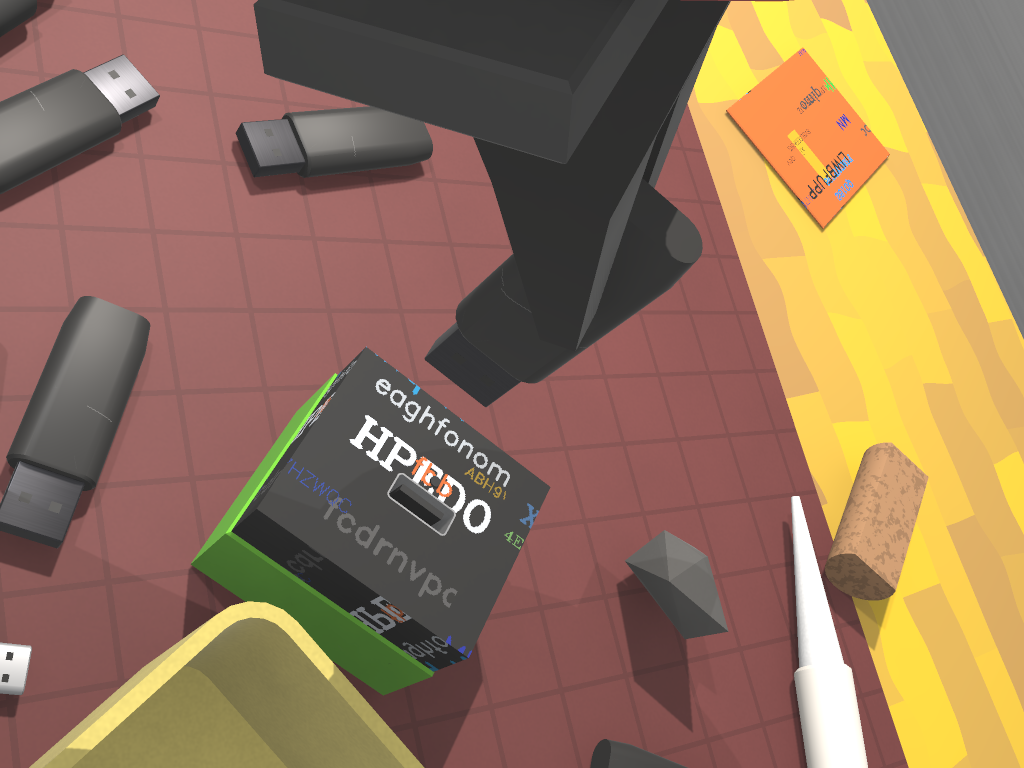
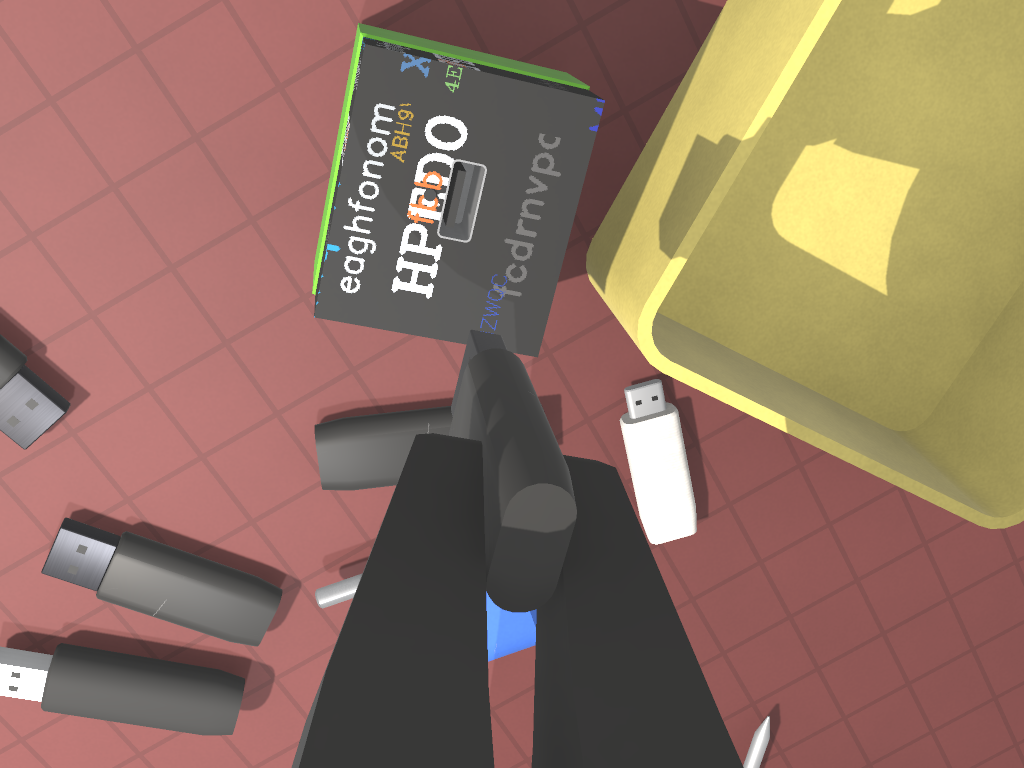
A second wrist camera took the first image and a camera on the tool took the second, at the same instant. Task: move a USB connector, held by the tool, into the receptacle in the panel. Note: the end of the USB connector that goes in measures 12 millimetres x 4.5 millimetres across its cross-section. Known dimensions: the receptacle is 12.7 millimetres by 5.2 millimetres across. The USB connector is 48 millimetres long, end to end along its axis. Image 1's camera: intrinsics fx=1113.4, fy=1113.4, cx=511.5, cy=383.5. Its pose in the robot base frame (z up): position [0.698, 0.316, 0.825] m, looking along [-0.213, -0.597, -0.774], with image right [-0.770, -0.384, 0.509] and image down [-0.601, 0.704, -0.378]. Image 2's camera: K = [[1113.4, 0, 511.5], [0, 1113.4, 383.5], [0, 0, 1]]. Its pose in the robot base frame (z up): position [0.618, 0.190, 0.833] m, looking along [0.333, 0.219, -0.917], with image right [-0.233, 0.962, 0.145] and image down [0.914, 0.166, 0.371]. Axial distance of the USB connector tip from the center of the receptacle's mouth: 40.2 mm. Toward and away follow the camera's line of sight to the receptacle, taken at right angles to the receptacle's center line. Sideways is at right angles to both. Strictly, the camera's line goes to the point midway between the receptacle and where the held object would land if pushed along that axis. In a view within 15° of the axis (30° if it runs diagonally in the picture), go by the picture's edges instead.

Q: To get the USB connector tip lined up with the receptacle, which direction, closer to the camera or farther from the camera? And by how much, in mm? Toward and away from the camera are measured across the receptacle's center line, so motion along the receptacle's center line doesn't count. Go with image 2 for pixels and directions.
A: 13.0 mm closer
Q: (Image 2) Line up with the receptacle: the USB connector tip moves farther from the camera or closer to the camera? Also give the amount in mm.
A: 13.0 mm closer
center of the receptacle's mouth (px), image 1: (422,504)
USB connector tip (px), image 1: (460,374)
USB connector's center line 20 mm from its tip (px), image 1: (530,317)
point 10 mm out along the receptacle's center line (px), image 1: (447,487)
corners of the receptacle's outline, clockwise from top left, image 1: (400,473), (455,513), (443,535), (387,494)
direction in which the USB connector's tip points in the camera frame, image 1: [-0.51, 0.38, 0.77]
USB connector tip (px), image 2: (475,372)
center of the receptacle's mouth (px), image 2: (461,201)
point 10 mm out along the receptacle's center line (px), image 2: (468,215)
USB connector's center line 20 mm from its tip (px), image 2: (494,432)
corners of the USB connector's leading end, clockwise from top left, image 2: (469,328), (502,334), (481,414), (450,409)
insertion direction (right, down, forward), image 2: [-0.14, -0.37, 0.92]
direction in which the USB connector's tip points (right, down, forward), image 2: [-0.14, -0.37, 0.92]
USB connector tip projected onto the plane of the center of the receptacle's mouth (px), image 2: (448,286)
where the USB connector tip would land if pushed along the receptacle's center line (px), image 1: (354,460)
